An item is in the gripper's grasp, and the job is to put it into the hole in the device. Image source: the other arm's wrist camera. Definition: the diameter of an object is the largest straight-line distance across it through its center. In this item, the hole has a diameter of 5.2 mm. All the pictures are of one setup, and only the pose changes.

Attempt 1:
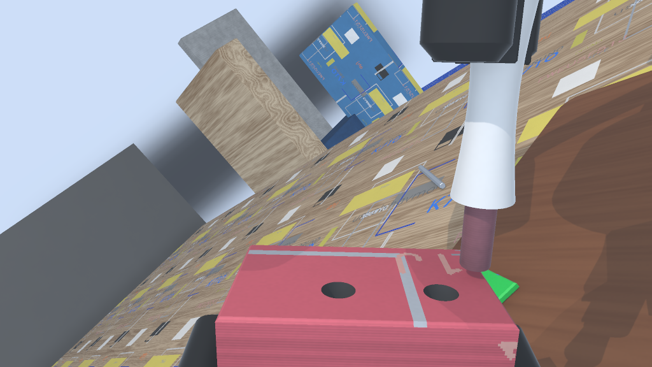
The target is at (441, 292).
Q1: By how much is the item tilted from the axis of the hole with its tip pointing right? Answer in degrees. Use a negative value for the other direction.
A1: 0
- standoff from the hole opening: 2.0 mm

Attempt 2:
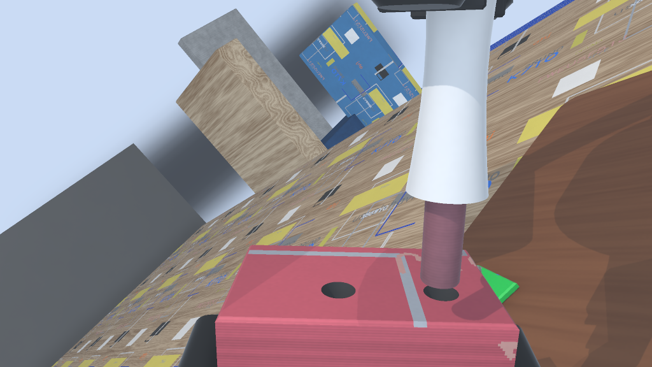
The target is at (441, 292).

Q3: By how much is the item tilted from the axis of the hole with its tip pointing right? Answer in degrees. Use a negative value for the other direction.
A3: 1
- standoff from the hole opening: 7.2 mm

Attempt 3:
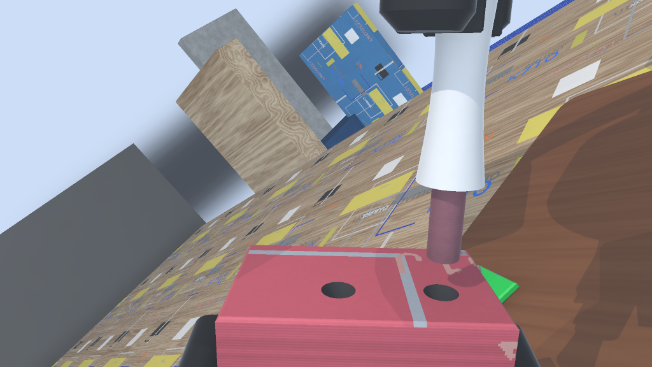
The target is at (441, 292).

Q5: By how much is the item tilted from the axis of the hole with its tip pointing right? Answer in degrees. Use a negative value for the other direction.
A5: 0
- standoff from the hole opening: 5.6 mm

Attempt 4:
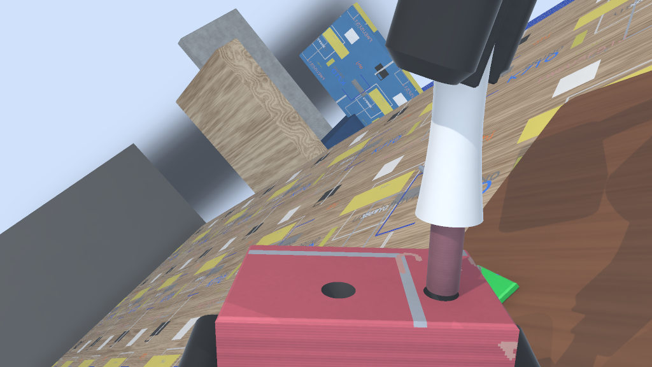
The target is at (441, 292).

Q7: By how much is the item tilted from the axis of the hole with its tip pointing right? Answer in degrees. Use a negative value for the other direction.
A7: 0
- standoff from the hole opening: 0.7 mm

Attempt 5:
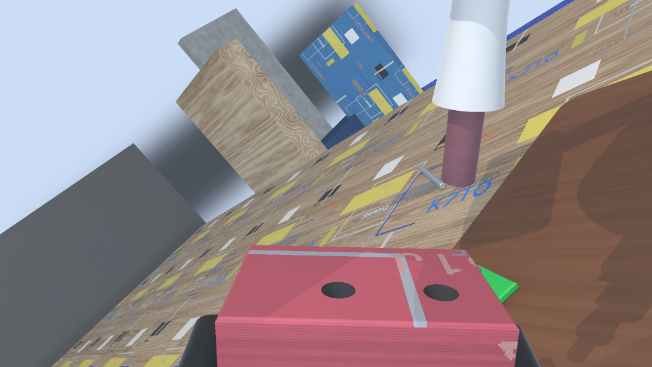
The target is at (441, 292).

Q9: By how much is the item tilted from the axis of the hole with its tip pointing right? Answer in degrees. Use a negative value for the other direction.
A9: -2
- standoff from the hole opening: 16.7 mm
